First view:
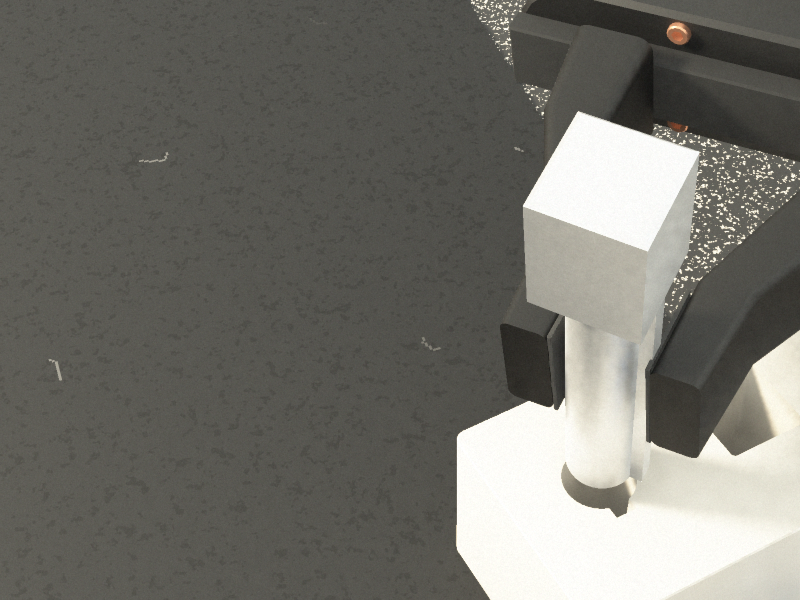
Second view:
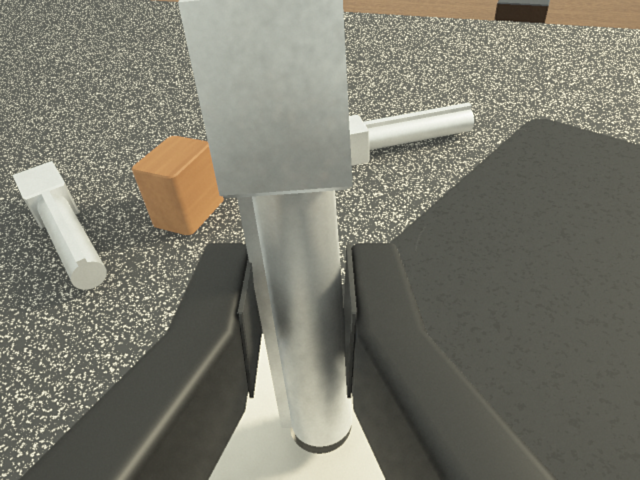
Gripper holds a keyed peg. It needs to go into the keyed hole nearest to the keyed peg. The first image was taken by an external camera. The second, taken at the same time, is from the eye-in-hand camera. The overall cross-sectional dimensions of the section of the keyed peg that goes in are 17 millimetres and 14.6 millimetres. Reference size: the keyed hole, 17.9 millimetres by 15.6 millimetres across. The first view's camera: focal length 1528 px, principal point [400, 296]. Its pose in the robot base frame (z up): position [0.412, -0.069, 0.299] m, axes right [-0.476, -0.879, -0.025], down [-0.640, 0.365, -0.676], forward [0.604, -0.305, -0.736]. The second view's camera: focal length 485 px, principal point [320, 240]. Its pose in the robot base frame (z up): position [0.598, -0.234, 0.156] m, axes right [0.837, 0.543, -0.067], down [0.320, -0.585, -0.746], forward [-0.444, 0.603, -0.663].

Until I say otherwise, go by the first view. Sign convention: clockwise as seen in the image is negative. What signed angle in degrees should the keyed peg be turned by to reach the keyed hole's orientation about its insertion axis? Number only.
-33
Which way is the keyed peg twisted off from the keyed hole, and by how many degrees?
Counterclockwise, 33°
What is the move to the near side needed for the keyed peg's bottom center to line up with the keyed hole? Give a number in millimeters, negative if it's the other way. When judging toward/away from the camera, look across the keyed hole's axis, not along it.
+1.8
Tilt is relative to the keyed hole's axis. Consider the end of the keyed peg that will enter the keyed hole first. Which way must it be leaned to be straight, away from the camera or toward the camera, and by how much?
Toward the camera, 10°
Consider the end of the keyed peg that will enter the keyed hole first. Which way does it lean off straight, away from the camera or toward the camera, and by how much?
Away from the camera, 10°
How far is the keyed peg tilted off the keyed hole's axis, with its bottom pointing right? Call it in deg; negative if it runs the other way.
+2
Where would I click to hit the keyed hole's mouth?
[598, 477]
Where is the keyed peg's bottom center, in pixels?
[601, 456]
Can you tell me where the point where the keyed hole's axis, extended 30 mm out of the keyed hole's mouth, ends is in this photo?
[610, 385]
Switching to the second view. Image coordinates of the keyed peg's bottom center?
[321, 419]
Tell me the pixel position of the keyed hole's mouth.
[320, 423]
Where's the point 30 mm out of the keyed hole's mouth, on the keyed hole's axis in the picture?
[311, 352]
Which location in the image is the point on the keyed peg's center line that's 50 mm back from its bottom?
[299, 244]
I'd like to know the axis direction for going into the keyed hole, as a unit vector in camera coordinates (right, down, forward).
[0.07, 0.75, 0.66]
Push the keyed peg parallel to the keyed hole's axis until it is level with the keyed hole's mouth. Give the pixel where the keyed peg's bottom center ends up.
[323, 429]
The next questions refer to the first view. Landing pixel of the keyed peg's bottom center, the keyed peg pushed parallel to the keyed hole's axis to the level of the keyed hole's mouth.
[599, 470]
